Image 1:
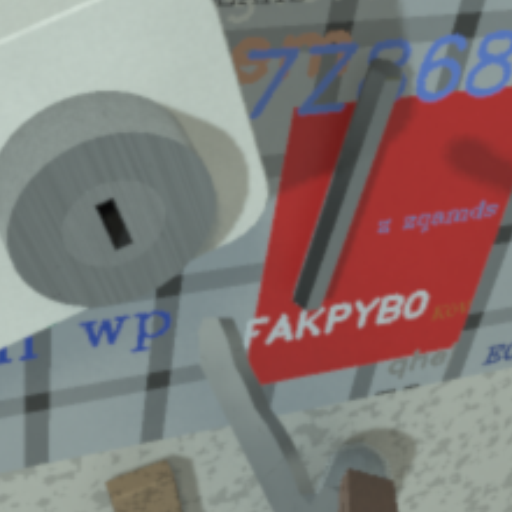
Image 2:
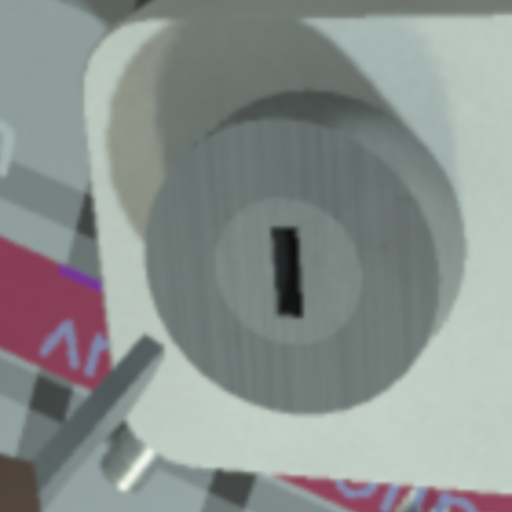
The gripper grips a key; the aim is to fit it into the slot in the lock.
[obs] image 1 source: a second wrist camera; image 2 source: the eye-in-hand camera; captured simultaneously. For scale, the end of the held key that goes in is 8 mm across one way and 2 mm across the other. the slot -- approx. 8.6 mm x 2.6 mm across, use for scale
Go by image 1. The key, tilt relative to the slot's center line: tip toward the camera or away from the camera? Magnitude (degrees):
away, 2°

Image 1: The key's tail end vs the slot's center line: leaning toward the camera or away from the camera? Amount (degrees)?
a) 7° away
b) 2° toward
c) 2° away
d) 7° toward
b

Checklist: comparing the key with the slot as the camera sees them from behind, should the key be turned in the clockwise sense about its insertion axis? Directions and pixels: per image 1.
No

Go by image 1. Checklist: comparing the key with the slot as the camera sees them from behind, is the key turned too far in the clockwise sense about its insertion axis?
Yes

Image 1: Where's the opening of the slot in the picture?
[114, 224]

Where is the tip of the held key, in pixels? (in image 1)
[208, 325]

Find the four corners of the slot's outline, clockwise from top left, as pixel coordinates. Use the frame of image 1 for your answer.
[94, 205], [113, 197], [133, 242], [115, 250]

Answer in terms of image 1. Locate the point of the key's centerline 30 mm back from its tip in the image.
[300, 505]

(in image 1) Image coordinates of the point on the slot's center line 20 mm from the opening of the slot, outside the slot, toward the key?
[169, 331]

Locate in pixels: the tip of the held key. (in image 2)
[148, 360]

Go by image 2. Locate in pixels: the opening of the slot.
[287, 272]

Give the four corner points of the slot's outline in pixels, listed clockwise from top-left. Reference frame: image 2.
[270, 226], [298, 227], [304, 317], [277, 316]

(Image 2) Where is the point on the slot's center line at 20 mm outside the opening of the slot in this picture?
[206, 359]

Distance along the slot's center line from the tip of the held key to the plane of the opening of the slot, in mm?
21.4 mm

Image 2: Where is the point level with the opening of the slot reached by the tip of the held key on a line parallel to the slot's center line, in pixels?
[239, 267]

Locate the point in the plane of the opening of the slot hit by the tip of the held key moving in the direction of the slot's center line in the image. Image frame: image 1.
[146, 211]
